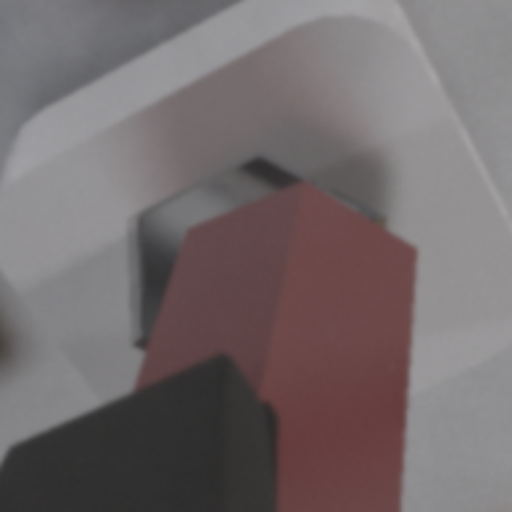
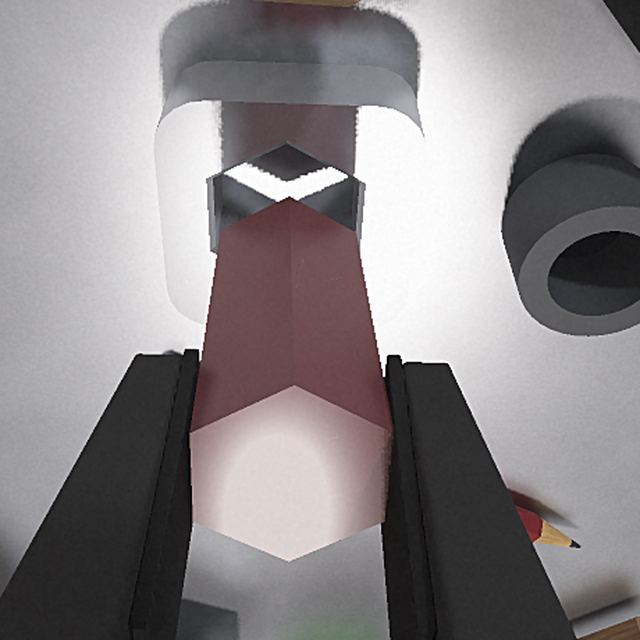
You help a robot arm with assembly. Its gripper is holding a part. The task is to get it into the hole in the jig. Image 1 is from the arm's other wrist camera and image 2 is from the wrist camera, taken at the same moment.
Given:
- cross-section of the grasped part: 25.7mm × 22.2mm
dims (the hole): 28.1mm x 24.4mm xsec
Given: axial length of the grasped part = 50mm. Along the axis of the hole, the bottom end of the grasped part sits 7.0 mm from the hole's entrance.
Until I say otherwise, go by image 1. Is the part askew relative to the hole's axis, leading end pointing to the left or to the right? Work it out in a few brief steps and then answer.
Leading end at [299, 293]
10 mm back along its center line: [287, 354]
If it were straight, that would be at [306, 349]
The difference has a component of 19.5 px to the left
At about 10.84 px/mm, that's 19.5 / 10.84 = 1.8 mm
Its rear end leans asin(1.8 / 10) = 10° that way, so its leading end points to the right
=> right
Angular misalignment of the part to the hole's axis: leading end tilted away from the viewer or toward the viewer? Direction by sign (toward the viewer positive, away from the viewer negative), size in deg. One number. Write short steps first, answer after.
Leading end at [299, 293]
10 mm back along its center line: [287, 354]
If it were straight, that would be at [306, 349]
The difference has a component of 3.6 px away from the viewer
At about 9.0 px/mm, that's 3.6 / 9.0 = 0.4 mm
Its rear end leans asin(0.4 / 10) = 2° that way, so its leading end points toward the viewer
=> +2
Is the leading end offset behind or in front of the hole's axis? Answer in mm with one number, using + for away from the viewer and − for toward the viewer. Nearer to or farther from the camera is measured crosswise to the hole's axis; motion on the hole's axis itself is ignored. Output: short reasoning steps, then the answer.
Image 1: leading end at [299, 293], hole at [256, 282]
Image 2: leading end at [287, 266], hole at [285, 218]
Let g be the gap along the axis, d the offset away from image 1's camera, and s the offset to the right in image 1
s ≈ 4.2 mm
In image 1 it looks 1.4 mm out along the axis: 0.51 g + 0.86 d - 0.02 s = 1.4
In image 2 it looks 8.0 mm out along the axis: 0.58 g - 0.3 d + 0.76 s = 8.0
Solving: g = 7.0 mm, d = -2.4 mm
=> -2.4
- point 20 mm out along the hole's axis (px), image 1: [266, 395]
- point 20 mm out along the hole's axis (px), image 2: [281, 295]
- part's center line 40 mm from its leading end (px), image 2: [290, 422]
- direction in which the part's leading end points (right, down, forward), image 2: [-0.05, -0.44, 0.90]
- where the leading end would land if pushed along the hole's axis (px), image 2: [288, 240]
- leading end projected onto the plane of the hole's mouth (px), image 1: [294, 258]
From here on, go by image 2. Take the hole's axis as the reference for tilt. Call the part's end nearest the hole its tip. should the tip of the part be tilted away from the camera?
no
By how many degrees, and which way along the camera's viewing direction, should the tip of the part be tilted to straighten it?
10° toward the camera
